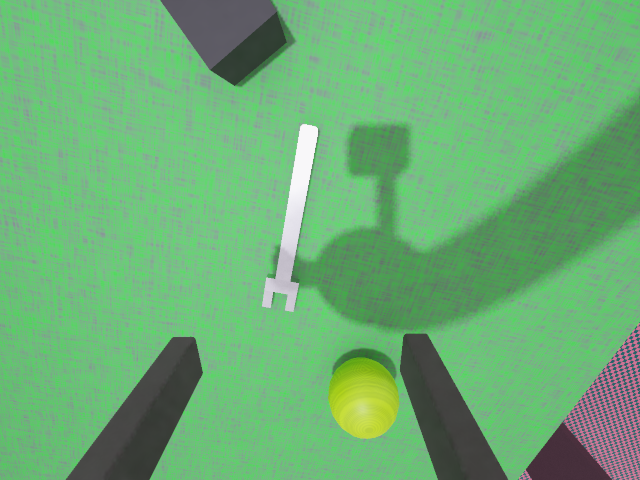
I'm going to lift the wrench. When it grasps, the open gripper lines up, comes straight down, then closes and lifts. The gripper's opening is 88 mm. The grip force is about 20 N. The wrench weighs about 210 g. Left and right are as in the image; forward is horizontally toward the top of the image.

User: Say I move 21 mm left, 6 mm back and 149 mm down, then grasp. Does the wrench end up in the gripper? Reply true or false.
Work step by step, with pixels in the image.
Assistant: Open fingertips: (243, 245) and (335, 244)
Their height above the table: 6 mm
Way in: clear.
The fingers overlap it by 3 mm from their tips.
Width at the pads: 18 mm
Once gripped, the pads press on it head-on.
Weight: about 210 g
Center of mass: (290, 235), 10 mm horizontally from the middle of where it's gripped
The pads can hold that.
Answer: true
